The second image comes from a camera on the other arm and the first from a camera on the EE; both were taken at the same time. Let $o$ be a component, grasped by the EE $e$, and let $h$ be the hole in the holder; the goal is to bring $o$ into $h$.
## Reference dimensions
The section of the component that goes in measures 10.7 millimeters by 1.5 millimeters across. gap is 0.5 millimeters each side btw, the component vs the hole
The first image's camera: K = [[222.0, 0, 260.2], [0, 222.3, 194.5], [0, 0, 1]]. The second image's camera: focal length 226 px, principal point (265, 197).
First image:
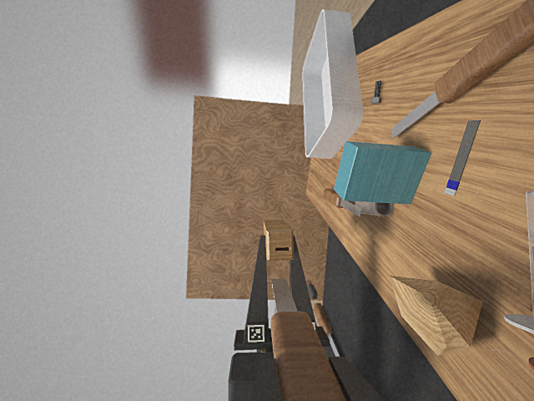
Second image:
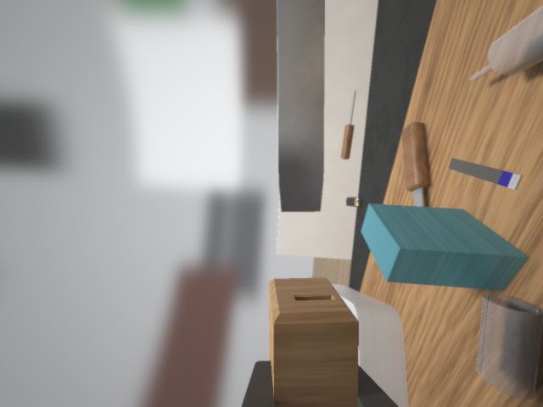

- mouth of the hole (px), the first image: (282, 249)
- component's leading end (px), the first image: (278, 279)
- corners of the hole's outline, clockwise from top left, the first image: (275, 247), (289, 247), (289, 250), (275, 250)
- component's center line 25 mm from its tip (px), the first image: (282, 294)
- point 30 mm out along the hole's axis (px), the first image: (287, 259)
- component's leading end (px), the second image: (300, 211)
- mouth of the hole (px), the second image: (314, 297)
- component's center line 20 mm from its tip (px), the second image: (300, 127)
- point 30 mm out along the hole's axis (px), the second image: (314, 202)
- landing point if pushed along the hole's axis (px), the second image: (300, 327)
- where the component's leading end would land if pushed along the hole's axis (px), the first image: (275, 266)
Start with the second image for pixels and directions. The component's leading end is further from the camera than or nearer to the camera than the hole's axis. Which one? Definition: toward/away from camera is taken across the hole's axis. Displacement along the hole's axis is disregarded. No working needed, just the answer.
nearer
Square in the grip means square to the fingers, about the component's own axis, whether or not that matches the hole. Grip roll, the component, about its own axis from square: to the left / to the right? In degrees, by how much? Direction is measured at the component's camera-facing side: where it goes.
0.0 degrees
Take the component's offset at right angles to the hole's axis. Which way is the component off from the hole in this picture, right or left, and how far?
Left, 3.6 mm
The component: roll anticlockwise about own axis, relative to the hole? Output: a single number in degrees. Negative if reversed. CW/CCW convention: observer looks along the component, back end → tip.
-0.6
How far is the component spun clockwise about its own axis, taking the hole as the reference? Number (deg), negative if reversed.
0.6
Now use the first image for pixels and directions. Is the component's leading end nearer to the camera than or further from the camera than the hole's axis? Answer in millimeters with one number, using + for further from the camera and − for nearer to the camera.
11.7
